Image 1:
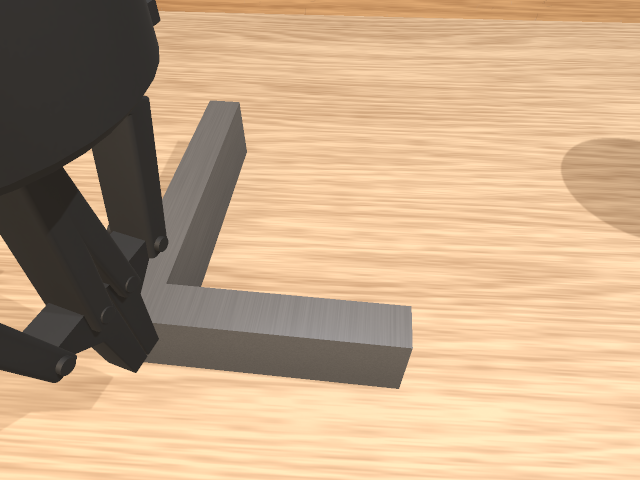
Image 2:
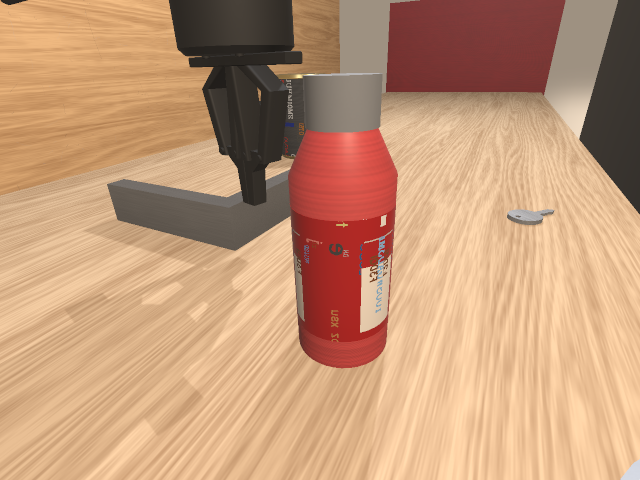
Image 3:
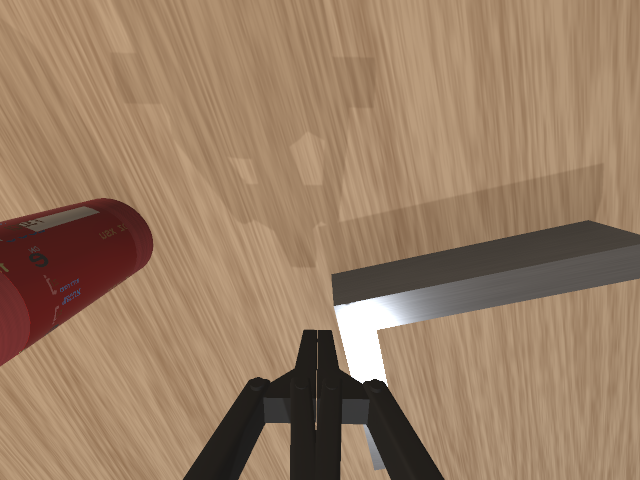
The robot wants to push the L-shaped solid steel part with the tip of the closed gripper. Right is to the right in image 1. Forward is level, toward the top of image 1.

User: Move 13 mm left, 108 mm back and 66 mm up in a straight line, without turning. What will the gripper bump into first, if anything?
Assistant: Nothing
